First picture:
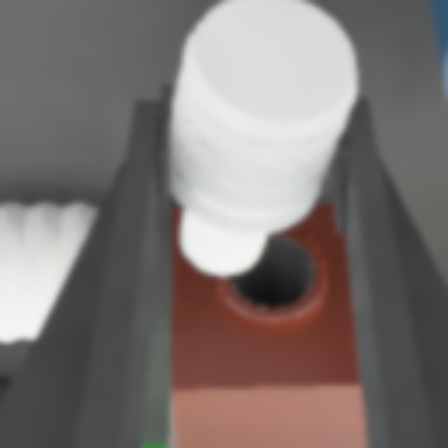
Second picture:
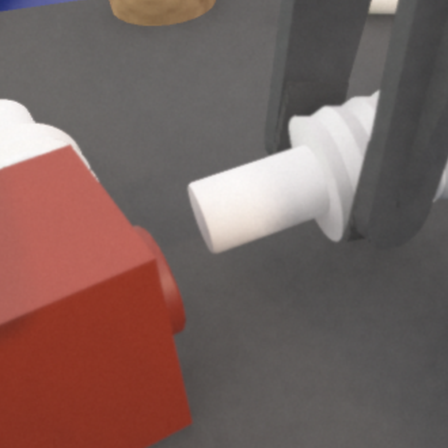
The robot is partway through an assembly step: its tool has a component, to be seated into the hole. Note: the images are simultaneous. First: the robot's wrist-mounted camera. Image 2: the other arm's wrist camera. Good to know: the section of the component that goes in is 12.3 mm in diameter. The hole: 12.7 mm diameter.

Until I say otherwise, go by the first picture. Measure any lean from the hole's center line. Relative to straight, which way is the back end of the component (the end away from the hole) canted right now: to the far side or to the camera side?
Camera side
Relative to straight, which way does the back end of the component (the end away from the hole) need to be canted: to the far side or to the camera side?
Far side
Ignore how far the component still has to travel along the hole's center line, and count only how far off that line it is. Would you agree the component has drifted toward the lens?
Yes
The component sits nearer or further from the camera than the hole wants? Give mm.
Nearer, 1.4 mm.
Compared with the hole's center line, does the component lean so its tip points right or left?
Left
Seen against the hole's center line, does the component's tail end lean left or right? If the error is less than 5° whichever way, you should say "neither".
Right
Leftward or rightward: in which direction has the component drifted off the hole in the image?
Leftward
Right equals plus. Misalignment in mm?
-7.9 mm
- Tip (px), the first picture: (221,239)
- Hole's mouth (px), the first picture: (271,271)
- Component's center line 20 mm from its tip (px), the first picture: (242,166)
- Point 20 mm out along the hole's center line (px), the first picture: (274,197)
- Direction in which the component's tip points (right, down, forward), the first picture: [-0.16, 0.65, 0.74]
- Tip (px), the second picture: (200,219)
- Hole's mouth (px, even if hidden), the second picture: (160,277)
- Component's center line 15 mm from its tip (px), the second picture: (284,190)
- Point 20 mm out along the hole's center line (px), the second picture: (273,228)
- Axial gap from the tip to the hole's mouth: 10.9 mm
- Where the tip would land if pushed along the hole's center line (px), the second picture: (138,245)
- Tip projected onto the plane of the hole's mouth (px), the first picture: (221,277)
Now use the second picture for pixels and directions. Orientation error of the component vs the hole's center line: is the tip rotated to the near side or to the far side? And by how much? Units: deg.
9° to the far side
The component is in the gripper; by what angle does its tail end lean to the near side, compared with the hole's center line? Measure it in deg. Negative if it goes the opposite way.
9
